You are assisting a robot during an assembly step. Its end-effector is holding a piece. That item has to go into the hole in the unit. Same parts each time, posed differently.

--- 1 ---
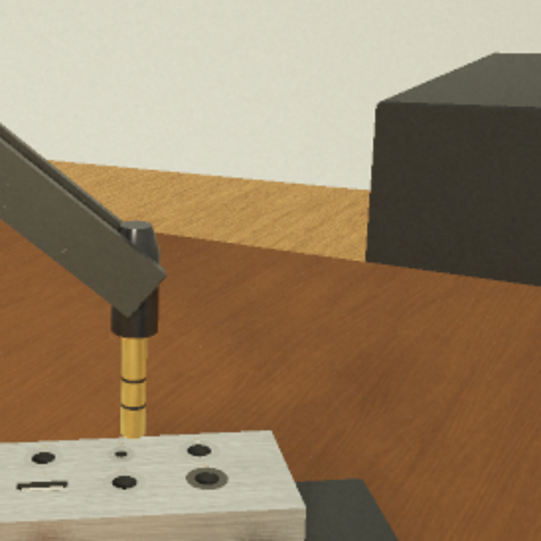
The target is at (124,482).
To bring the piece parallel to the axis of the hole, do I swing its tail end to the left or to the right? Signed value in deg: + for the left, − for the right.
2

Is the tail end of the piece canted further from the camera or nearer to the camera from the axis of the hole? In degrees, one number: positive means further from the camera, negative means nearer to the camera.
0
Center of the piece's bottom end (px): (132,435)
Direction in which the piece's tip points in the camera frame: [0.01, 0.93, 0.36]

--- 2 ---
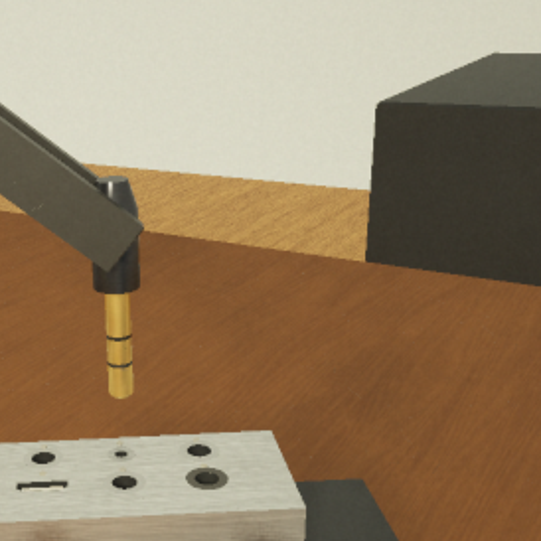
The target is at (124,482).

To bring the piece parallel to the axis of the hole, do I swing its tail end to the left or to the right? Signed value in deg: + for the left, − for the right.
0

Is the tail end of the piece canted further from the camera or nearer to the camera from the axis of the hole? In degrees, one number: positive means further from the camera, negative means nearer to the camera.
0
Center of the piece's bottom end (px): (121,394)
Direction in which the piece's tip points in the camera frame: [0.06, 0.93, 0.36]

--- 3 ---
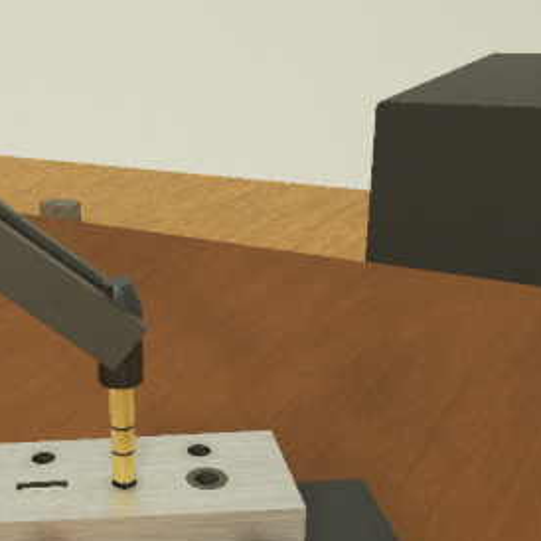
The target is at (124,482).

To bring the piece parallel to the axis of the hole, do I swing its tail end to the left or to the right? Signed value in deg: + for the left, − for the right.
0

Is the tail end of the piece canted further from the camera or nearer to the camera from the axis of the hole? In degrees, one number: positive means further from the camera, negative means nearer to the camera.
0
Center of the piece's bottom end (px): (124,479)
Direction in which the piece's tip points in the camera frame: [0.06, 0.93, 0.36]

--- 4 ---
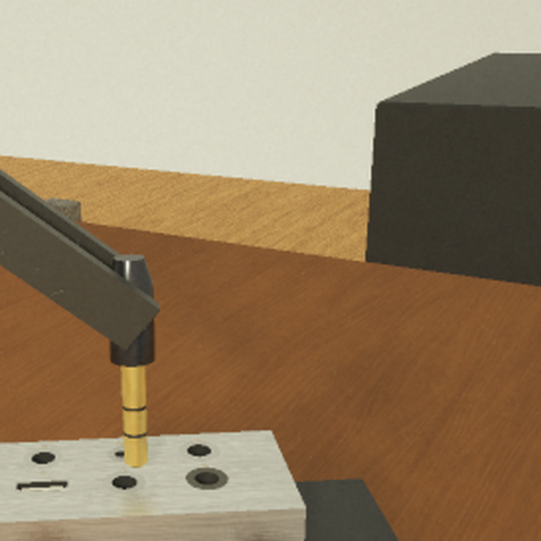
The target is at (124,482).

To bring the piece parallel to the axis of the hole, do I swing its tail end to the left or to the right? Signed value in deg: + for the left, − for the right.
0

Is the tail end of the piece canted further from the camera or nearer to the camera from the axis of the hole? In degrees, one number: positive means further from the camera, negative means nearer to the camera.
4
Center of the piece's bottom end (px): (136,464)
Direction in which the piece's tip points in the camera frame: [0.06, 0.96, 0.29]

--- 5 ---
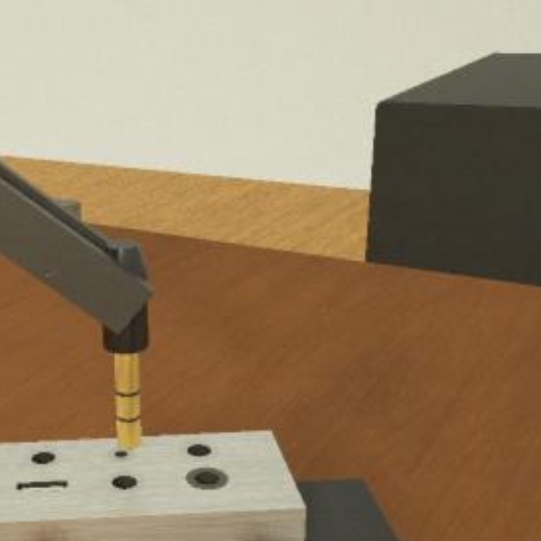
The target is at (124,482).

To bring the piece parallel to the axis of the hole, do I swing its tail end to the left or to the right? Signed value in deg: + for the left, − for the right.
0

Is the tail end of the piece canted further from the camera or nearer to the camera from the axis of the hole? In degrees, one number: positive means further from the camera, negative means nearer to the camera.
-1
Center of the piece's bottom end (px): (129,446)
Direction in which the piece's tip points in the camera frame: [0.06, 0.92, 0.38]

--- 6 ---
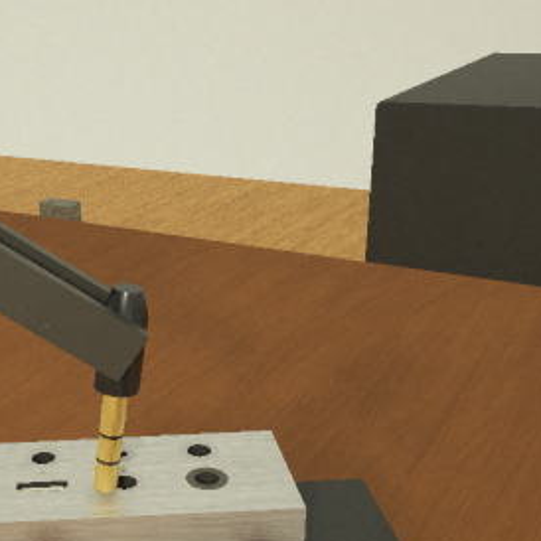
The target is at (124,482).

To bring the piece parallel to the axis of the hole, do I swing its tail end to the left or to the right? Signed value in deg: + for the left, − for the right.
8

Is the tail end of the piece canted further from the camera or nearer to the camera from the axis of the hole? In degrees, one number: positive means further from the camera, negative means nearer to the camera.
1
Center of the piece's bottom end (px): (104,489)
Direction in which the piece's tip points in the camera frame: [-0.09, 0.94, 0.34]

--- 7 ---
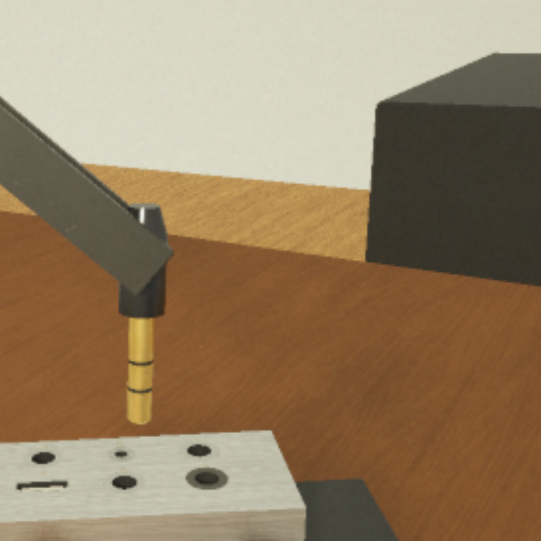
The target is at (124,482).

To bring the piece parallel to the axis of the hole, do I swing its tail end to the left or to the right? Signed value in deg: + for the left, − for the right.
3

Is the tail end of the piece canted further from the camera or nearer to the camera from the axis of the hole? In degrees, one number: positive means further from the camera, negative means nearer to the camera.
4
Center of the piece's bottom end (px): (139,420)
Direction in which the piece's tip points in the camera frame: [0.00, 0.95, 0.30]

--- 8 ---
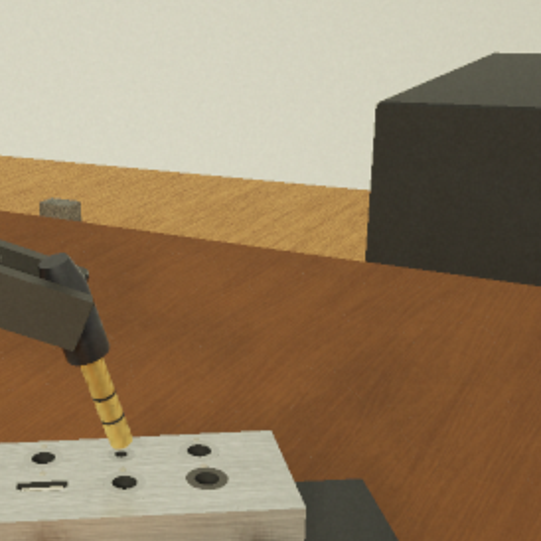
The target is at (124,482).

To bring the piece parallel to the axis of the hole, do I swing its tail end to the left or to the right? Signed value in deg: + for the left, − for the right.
-15

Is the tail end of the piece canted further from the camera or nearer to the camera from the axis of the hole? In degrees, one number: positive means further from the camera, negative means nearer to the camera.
-7
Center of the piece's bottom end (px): (122,444)
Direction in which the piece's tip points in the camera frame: [0.32, 0.84, 0.43]
